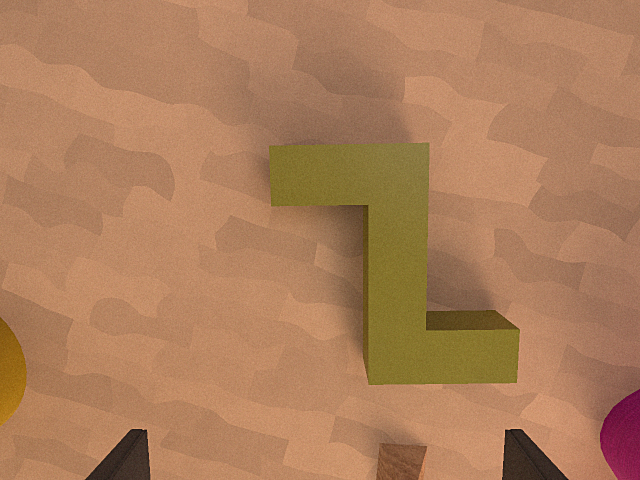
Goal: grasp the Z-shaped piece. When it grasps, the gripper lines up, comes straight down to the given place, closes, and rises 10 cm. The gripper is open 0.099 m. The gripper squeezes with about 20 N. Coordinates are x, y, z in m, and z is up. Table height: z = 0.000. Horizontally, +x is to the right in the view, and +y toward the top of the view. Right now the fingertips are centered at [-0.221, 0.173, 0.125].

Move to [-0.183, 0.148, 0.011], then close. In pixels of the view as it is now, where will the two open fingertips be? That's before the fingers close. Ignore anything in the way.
[304, 369] and [483, 369]

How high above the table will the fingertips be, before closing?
0.011 m

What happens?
A finger hits the Z-shaped piece on the way in.

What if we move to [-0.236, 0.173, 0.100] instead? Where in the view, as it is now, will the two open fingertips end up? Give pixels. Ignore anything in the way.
[135, 418] and [427, 418]

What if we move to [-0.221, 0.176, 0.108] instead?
[170, 422] and [481, 422]

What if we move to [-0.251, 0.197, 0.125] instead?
[37, 385] and [398, 385]
